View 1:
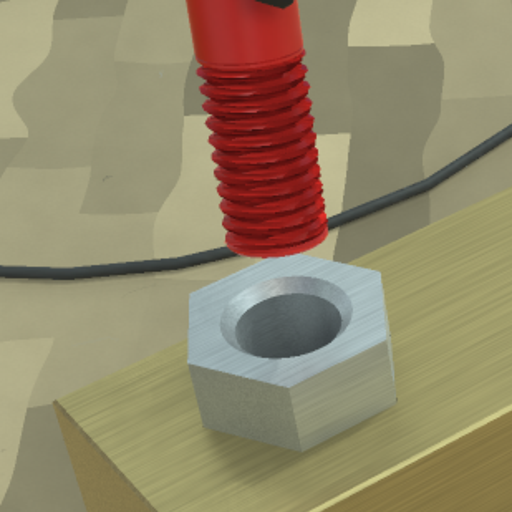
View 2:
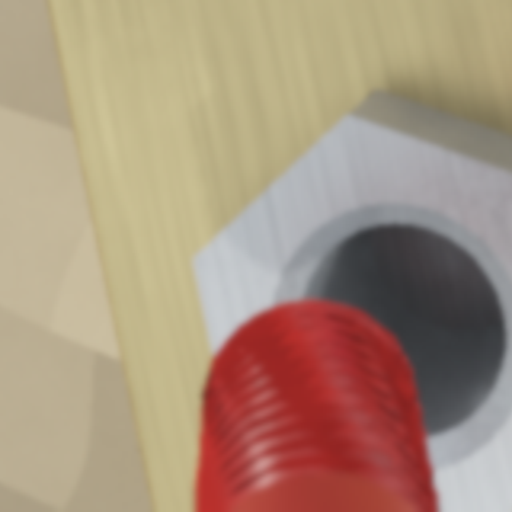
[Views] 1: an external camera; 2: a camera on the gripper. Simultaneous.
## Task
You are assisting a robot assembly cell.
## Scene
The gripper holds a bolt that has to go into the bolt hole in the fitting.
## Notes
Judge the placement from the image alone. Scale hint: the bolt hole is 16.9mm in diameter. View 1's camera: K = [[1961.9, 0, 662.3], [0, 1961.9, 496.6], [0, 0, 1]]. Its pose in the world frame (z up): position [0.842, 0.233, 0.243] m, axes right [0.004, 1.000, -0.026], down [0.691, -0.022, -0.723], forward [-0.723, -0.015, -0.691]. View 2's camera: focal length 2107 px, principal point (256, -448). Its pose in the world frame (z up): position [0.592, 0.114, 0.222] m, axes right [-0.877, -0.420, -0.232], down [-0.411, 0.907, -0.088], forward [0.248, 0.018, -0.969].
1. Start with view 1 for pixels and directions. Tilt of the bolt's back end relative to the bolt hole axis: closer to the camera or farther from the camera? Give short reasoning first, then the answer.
If it were straight, the bolt would be seen about 55° from end-on
It's seen about 69° from end-on
Its back end leans 69 - 55 = 14° farther from the camera, so its tip points closer to the camera
Answer: Farther
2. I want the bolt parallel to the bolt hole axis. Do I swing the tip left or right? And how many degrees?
Right, 3°
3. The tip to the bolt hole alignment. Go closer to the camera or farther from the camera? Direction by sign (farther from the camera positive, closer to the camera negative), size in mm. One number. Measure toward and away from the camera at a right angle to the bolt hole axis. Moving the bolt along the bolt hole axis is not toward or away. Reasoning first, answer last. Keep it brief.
View 1: tip at (277, 239), bolt hole at (286, 316)
View 2: tip at (307, 403), bolt hole at (397, 337)
Let g be the gap along the axis, d the offset away from view 1's camera, and s the offset to the right in view 1
s ≈ 1.0 mm
In view 1 it looks 11.5 mm out along the axis: 0.8 g + 0.61 d = 11.5
In view 2 it looks -3.0 mm across the axis (right is positive): 0.94 d + 0.35 s = -3.0
Solving: g = 17.1 mm, d = -3.6 mm
Answer: 3.6
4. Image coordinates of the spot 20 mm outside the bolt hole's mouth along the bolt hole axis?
(265, 212)
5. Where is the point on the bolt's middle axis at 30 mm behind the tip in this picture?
(248, 44)
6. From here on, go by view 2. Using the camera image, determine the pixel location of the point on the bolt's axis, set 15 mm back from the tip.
(315, 496)
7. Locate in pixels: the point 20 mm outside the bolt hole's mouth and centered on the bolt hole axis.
(350, 414)
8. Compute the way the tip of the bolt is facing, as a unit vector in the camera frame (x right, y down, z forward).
[-0.01, 0.00, 1.00]
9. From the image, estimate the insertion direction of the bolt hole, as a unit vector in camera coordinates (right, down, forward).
[0.23, 0.09, 0.97]
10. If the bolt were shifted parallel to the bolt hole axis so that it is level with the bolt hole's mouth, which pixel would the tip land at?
(352, 338)
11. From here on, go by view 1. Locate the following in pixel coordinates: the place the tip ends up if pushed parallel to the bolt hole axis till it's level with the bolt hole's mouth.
(295, 328)
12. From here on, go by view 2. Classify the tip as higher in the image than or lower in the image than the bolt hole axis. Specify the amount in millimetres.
Lower, 0.3 mm
